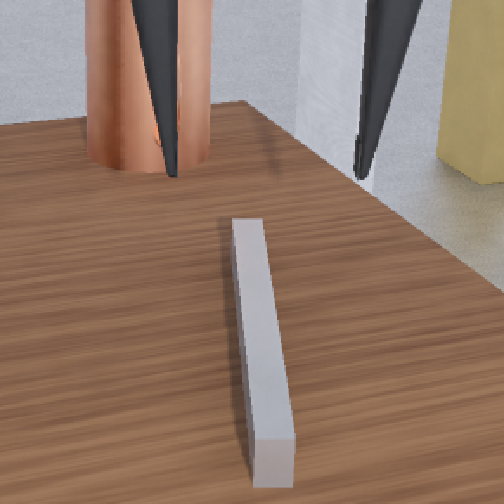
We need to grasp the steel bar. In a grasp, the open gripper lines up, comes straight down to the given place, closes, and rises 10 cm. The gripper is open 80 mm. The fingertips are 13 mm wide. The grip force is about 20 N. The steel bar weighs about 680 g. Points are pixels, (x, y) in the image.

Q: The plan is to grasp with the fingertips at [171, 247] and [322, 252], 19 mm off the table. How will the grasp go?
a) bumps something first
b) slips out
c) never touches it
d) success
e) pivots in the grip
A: e
